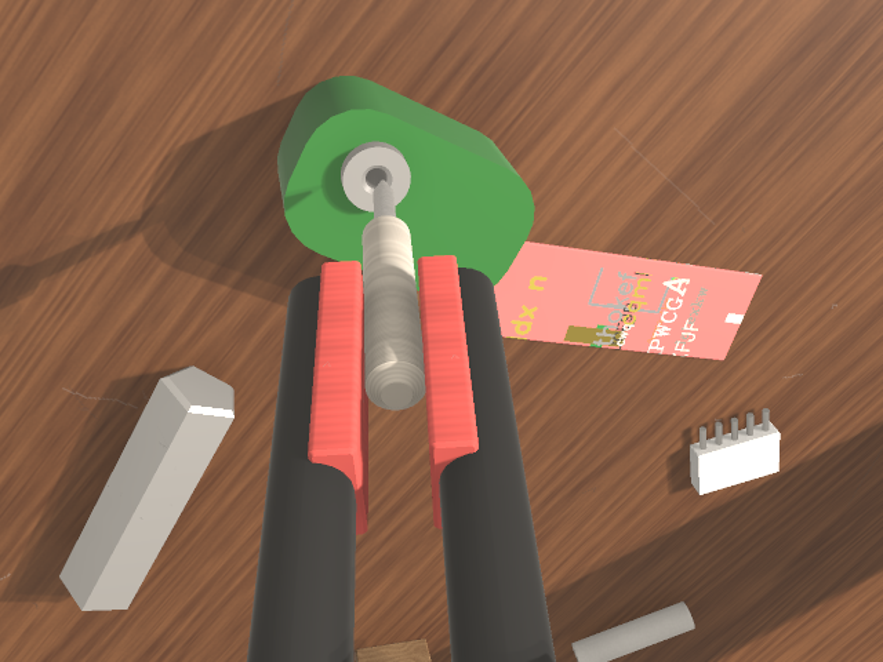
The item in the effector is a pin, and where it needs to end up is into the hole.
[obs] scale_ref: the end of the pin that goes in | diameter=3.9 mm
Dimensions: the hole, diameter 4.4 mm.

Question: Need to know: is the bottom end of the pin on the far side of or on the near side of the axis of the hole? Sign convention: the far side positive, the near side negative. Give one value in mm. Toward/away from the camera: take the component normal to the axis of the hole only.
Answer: -2
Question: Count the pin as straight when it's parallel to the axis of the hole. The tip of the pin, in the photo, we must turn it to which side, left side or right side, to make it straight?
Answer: left
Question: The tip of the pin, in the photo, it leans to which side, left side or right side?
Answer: right
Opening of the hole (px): [377, 180]
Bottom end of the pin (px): [382, 181]
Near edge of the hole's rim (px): [373, 170]
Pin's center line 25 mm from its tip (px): [386, 243]
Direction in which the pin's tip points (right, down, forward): [-0.08, -0.56, 0.83]
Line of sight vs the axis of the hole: 23 degrees
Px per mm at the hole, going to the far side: 4.7
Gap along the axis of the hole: 7 mm
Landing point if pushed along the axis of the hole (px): [377, 168]
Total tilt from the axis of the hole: 8 degrees
